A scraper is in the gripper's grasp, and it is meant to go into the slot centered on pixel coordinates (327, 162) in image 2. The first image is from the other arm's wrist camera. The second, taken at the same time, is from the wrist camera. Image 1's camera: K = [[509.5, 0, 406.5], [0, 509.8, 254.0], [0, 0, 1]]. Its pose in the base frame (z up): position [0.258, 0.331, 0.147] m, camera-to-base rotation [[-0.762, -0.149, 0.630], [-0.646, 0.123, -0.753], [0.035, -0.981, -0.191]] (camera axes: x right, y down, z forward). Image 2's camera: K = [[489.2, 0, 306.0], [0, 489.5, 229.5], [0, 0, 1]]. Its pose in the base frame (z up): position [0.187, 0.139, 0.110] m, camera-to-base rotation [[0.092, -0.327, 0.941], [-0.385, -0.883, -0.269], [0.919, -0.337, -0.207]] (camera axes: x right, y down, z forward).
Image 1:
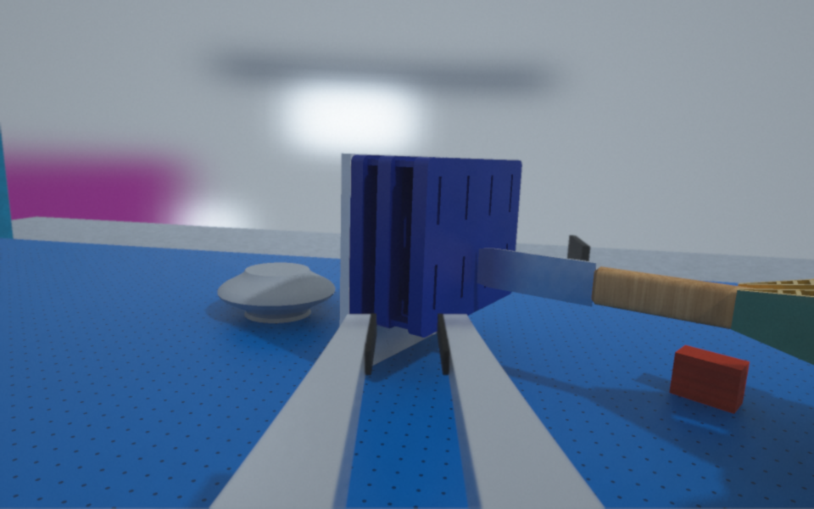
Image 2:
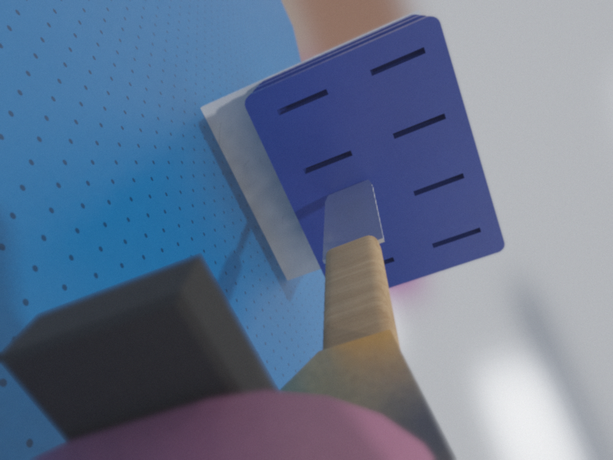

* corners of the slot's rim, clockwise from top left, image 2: (302, 169), (350, 150), (352, 155), (305, 174)
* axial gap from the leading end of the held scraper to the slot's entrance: 1.8 mm
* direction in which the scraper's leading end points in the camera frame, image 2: [0.05, -0.42, 0.91]
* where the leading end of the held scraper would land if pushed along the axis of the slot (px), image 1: (475, 265)
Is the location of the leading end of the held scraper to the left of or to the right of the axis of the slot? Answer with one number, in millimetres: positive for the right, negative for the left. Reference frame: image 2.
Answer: 9.3
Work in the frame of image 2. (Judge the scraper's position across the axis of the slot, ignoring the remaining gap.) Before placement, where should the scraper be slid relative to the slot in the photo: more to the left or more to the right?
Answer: It should be slid more to the left.
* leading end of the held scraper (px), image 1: (478, 265)
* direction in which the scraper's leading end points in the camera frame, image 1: [-0.83, -0.14, 0.55]
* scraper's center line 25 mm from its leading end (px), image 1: (519, 272)
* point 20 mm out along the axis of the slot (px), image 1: (496, 283)
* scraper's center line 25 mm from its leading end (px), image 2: (349, 208)
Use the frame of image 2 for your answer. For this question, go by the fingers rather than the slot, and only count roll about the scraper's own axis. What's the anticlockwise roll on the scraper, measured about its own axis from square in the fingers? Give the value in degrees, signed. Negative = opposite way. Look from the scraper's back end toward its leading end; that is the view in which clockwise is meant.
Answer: 1
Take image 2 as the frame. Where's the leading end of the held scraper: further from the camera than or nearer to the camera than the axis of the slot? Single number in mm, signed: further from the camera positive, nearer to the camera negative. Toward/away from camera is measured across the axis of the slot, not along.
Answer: 12.1
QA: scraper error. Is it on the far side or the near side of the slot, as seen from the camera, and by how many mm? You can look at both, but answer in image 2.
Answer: Far side, 12.1 mm
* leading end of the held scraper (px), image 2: (348, 188)
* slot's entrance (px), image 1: (462, 277)
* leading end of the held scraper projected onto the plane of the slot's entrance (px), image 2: (348, 186)
